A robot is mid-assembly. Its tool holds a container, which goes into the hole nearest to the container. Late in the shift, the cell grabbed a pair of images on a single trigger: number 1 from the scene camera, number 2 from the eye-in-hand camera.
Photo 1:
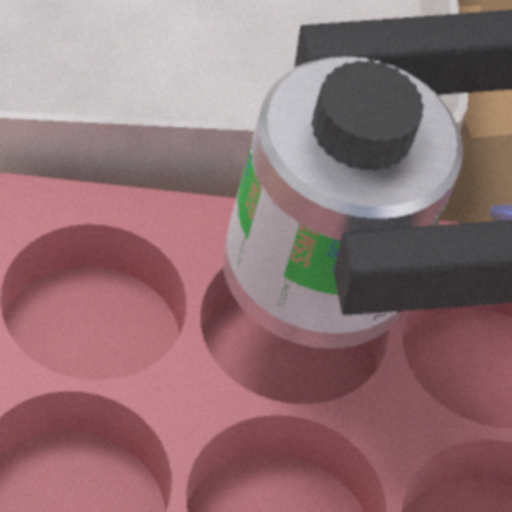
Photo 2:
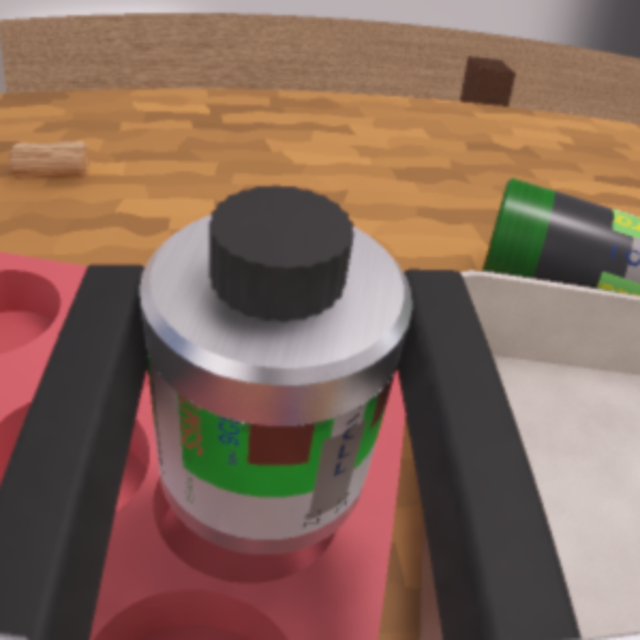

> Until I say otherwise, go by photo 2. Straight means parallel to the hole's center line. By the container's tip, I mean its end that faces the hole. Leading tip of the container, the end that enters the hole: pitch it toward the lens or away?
Toward the lens
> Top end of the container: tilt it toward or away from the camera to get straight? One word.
away
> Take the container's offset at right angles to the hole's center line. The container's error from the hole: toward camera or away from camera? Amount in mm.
Toward camera, 3.9 mm.
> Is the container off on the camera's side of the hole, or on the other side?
the camera's side
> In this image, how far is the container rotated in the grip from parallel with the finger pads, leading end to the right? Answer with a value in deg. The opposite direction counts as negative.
-3
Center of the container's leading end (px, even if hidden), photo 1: (315, 272)
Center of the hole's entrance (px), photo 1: (294, 322)
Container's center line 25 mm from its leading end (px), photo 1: (332, 219)
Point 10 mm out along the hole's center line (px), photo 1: (298, 303)
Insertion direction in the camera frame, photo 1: [-0.01, 0.63, 0.77]
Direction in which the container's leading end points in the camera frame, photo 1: [-0.07, 0.63, 0.77]
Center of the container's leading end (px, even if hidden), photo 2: (262, 468)
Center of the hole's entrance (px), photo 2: (247, 501)
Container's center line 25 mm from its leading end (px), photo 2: (267, 406)
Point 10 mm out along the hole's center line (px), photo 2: (248, 479)
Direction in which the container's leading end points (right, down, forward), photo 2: [-0.05, 0.73, 0.68]
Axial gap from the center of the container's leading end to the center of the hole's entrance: 20.1 mm
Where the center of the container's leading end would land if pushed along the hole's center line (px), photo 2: (258, 512)
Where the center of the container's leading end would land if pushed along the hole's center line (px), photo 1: (306, 312)
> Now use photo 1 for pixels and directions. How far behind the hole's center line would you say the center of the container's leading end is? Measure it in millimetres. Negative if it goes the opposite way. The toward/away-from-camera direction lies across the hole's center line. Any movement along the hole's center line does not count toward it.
4.4
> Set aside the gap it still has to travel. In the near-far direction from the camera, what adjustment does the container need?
Move it nearer the camera.
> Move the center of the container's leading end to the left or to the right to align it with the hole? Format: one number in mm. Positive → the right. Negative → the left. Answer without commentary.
-2.6
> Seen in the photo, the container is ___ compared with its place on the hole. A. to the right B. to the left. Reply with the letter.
A
